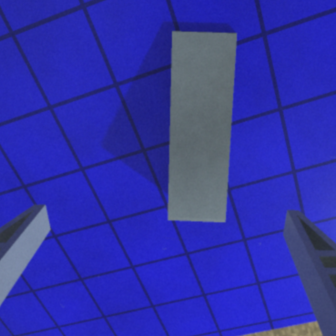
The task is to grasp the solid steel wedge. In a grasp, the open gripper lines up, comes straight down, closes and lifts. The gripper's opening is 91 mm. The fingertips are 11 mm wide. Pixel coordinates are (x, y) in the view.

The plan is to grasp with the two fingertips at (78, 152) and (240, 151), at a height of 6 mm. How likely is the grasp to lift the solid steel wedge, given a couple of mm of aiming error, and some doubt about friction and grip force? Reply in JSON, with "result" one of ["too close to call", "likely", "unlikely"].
{"result": "likely"}
